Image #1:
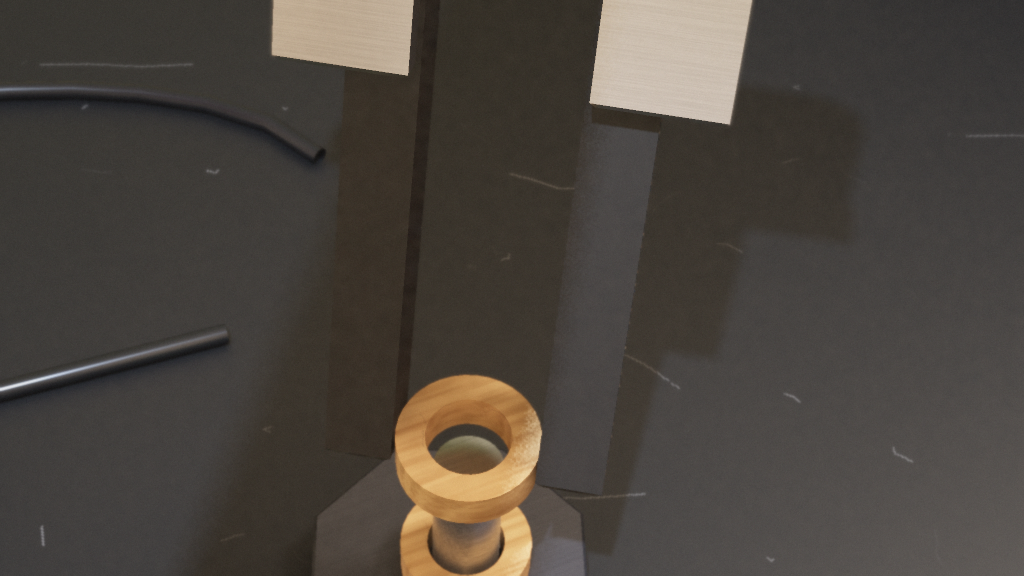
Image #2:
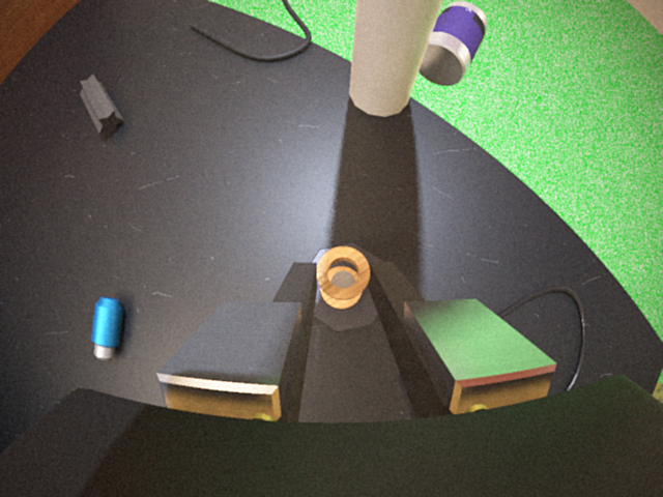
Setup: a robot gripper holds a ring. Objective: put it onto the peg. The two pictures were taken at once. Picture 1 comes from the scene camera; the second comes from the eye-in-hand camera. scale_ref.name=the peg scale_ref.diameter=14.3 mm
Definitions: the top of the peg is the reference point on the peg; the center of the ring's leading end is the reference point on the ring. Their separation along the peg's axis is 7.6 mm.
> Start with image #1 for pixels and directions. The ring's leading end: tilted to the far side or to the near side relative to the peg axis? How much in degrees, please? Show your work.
Leading end at (467, 460)
10 mm back along its center line: (468, 433)
If it were straight, that would be at (468, 431)
The difference has a component of 2.0 px to the near side
At about 4.39 px/mm, that's 2.0 / 4.39 = 0.5 mm
Its upper end leans asin(0.5 / 10) = 3° that way, so its leading end points to the far side
Answer: 3 degrees to the far side
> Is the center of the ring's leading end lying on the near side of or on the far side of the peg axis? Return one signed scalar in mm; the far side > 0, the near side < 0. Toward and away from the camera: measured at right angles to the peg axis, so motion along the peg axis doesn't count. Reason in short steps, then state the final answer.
Leading end at (467, 460), peg at (468, 465)
Gap along the axis ≈ 7.6 mm
Pushed straight on, it lands at (467, 481)
Its miss has a component of 15.1 px to the near side
Scale that way ≈ 4.27 px/mm
Offset = 15.1 / 4.27 = 3.5 mm
Answer: -3.5
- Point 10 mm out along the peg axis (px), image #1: (469, 437)
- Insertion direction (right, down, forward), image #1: [-0.04, 0.63, 0.77]
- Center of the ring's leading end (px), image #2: (342, 275)
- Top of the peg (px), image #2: (343, 282)
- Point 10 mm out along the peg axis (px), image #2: (343, 281)
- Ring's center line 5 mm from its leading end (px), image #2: (343, 273)
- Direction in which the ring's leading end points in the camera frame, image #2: [0.01, 0.25, 0.97]
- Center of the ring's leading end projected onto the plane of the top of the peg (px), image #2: (342, 276)
